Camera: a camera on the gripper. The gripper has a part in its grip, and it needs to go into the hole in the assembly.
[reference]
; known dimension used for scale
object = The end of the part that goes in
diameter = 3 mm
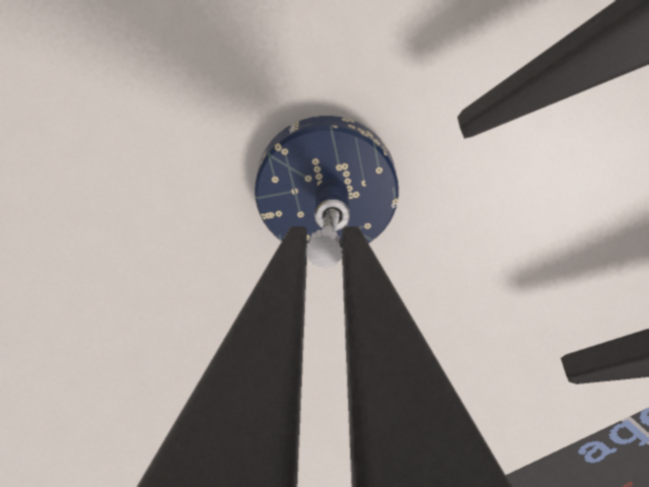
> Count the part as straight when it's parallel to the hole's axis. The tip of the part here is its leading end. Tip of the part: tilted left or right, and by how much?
Right by 6°
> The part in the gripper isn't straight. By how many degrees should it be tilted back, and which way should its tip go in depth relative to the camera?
4°, tip toward the camera
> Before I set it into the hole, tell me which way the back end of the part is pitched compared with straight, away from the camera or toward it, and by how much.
Toward the camera by 4°
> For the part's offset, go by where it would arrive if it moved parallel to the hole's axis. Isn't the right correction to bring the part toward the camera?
No
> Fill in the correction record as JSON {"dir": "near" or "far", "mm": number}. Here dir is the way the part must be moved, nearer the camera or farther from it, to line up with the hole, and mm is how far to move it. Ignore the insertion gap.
{"dir": "far", "mm": 2.4}
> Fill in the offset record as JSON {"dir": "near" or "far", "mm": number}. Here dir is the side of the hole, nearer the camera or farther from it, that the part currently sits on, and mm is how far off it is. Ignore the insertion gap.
{"dir": "near", "mm": 2.4}
